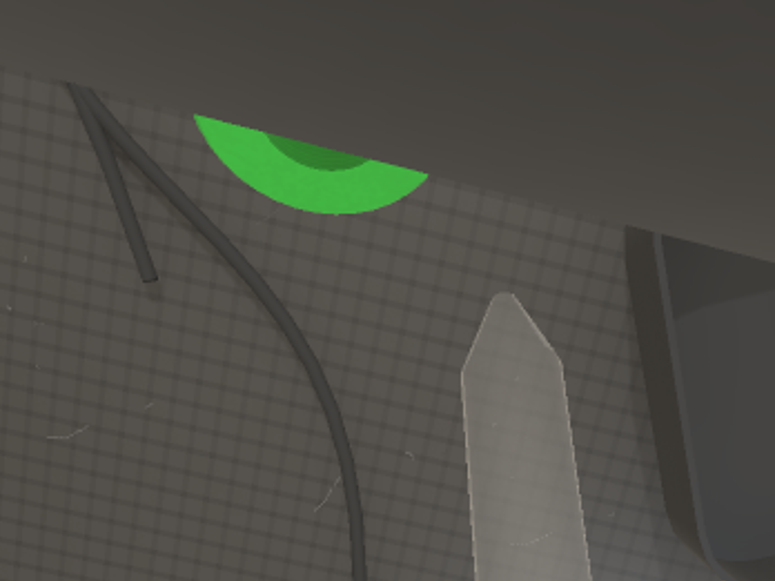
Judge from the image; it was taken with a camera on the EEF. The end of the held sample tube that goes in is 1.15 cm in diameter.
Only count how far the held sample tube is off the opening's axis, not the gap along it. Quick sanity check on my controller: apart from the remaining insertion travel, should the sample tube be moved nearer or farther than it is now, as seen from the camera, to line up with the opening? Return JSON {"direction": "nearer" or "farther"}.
{"direction": "nearer"}
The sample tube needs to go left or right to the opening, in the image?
Left
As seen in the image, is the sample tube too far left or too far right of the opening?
Too far right
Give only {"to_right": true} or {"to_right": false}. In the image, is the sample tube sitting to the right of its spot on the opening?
{"to_right": true}
